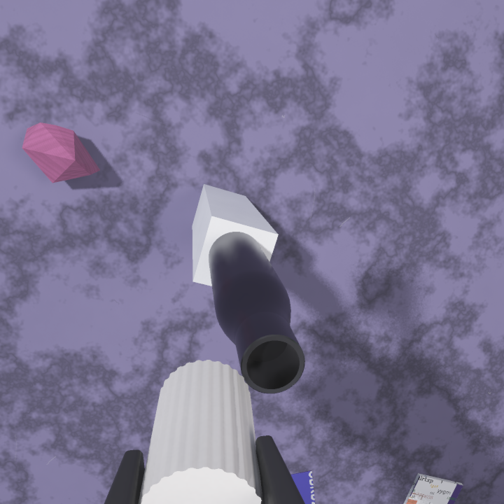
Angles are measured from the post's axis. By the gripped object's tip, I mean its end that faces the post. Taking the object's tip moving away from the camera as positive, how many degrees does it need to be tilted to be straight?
2°
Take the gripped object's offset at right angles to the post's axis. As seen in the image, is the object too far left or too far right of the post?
Too far left
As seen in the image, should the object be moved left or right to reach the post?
Right
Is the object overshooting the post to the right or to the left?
left
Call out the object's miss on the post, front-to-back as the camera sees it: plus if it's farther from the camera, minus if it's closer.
+4.3 mm
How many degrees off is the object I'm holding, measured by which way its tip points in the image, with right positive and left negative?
3°
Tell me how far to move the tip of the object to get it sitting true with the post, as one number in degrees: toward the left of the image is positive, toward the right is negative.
3°
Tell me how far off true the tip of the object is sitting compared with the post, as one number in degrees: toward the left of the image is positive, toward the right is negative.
-3°
